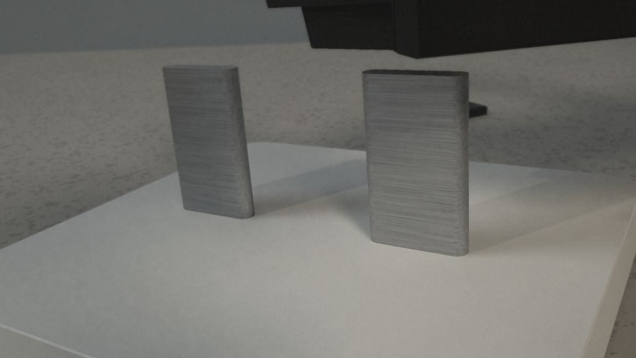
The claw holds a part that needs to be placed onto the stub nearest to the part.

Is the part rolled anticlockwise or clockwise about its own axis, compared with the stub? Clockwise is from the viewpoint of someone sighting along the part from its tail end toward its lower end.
Clockwise

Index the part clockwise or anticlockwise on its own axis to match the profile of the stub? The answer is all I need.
Anticlockwise

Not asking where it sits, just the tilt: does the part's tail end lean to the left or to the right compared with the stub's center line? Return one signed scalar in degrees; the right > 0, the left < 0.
-9

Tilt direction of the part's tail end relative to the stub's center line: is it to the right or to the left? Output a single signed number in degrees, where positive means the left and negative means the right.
9

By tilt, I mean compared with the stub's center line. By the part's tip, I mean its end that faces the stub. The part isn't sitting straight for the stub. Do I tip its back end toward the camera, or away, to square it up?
Away
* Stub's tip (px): [413, 72]
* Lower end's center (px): [379, 40]
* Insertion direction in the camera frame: [0.07, 0.94, 0.32]
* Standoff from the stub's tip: 7 mm
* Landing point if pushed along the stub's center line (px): [380, 74]
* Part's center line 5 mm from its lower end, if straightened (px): [378, 16]
